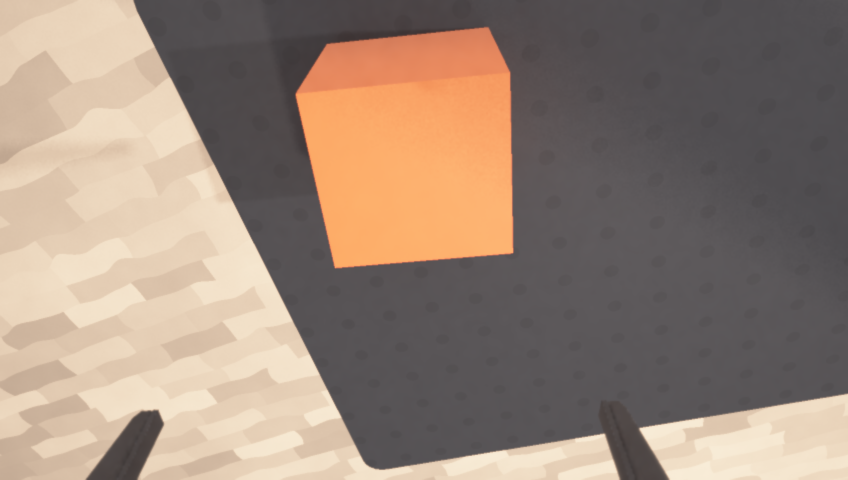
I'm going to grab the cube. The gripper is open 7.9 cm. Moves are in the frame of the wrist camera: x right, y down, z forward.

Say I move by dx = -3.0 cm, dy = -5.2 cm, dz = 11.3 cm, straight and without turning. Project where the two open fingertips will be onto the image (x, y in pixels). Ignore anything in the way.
(222, 188) and (427, 183)

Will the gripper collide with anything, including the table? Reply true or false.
true
